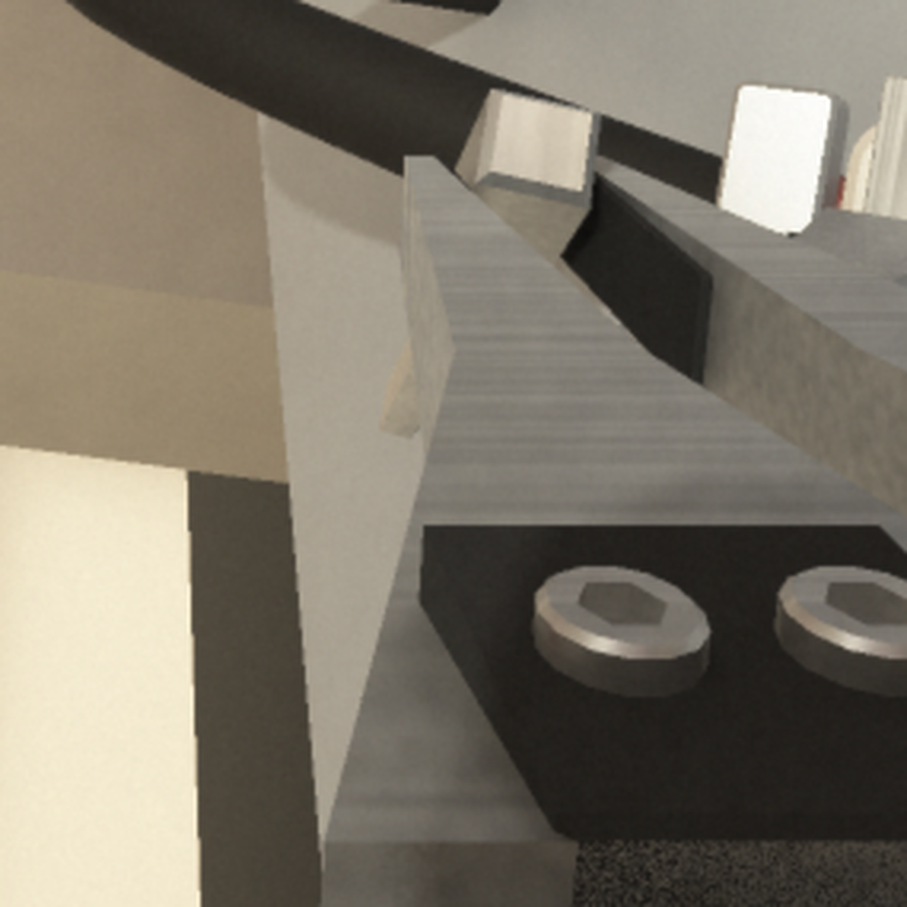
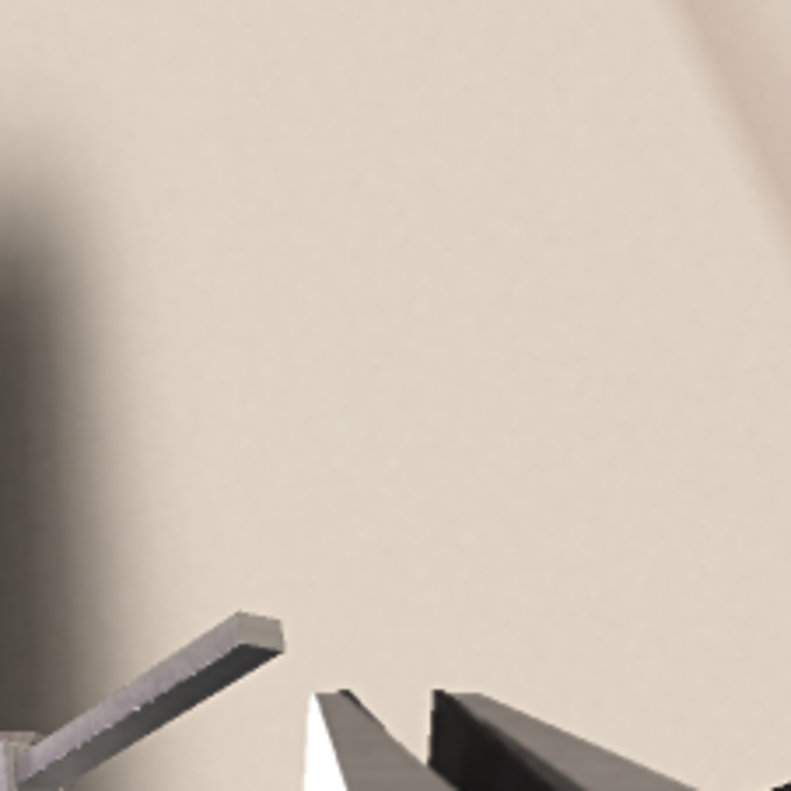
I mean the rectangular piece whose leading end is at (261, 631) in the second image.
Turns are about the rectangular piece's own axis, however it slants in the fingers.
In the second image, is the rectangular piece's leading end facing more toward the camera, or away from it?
Toward

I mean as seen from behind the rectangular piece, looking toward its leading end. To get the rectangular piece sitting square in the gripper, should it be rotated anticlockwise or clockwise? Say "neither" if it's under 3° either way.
Anticlockwise

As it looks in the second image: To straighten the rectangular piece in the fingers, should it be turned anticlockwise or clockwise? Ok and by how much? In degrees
Clockwise, 15.3°

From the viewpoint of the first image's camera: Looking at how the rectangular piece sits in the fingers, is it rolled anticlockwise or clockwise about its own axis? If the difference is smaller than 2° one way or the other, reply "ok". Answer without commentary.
Clockwise
